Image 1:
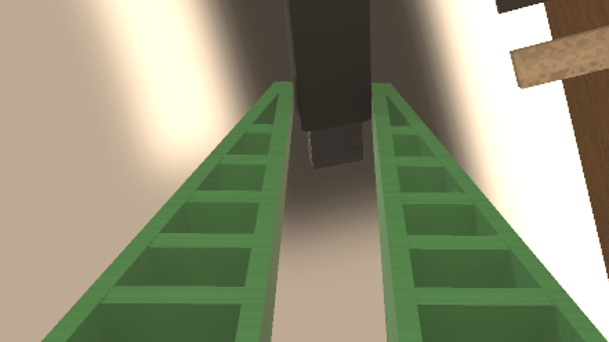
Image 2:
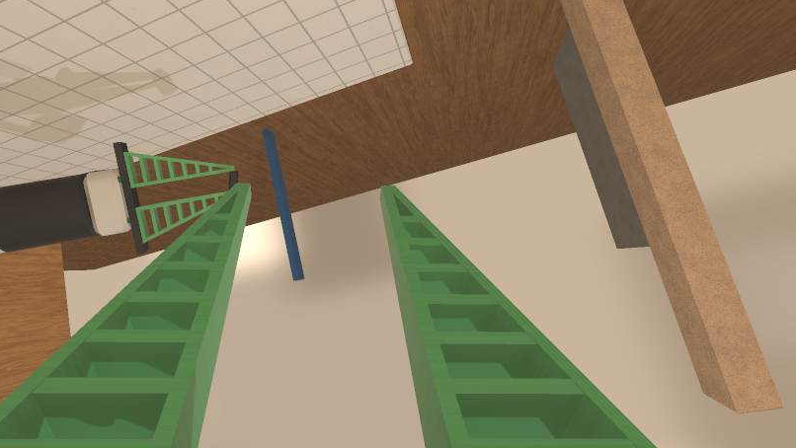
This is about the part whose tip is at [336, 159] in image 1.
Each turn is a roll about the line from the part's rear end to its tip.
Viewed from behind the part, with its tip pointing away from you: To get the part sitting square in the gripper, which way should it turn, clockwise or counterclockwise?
Clockwise
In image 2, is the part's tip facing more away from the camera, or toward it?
Toward
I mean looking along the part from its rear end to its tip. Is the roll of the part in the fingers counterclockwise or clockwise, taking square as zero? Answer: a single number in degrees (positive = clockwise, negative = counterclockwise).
-13
